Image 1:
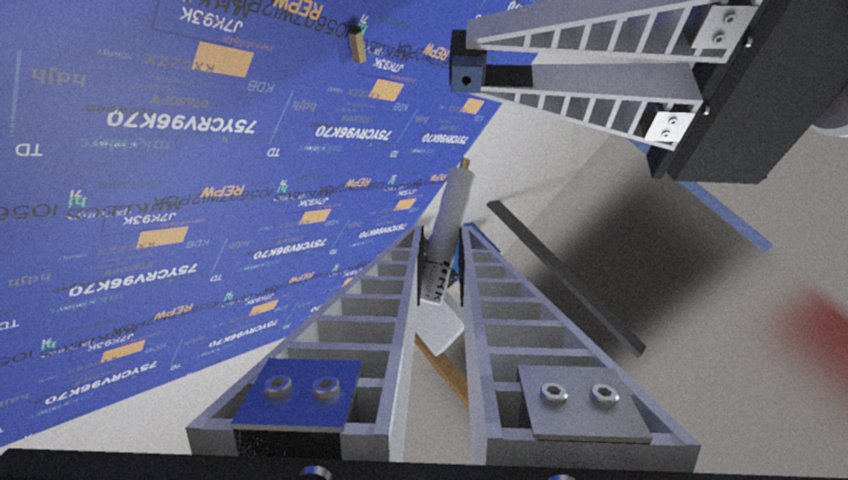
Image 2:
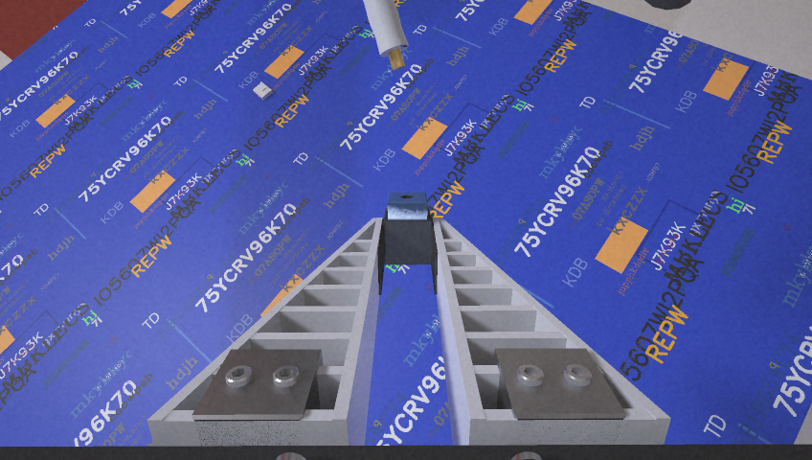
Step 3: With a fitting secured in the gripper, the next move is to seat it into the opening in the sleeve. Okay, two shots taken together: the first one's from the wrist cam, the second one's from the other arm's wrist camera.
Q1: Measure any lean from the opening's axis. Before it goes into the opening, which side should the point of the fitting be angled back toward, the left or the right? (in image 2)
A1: It should be angled back toward the left.
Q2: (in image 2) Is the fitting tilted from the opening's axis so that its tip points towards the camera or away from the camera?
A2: towards
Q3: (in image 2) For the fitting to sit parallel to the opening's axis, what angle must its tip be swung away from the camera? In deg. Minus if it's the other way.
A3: 11
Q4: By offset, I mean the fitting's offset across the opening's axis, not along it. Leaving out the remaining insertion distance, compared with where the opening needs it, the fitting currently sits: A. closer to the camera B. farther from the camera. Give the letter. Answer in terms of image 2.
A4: A
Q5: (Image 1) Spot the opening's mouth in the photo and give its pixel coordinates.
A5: (466, 80)
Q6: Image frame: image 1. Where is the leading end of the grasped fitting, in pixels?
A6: (465, 159)
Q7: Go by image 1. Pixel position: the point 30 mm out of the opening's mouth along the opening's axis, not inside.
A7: (462, 128)
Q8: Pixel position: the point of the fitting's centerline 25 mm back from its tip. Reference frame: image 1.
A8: (449, 220)
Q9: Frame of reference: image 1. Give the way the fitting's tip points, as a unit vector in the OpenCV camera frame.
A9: [0.26, -0.94, 0.23]
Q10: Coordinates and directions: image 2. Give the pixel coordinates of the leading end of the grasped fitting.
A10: (400, 68)
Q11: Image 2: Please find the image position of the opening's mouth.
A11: (407, 196)
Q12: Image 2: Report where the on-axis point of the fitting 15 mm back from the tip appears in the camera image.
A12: (385, 22)
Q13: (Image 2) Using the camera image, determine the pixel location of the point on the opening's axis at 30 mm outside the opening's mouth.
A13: (406, 113)
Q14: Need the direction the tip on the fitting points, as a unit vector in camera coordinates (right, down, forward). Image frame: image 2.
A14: [0.32, 0.93, 0.16]
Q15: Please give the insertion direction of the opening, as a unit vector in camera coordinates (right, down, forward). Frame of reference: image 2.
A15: [0.01, 0.94, 0.35]
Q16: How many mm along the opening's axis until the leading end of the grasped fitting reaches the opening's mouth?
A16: 44.5 mm
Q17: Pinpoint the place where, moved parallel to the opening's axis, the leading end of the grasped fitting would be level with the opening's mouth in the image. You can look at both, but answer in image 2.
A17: (401, 198)
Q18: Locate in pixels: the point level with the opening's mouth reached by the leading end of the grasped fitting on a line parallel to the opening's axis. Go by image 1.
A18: (471, 84)
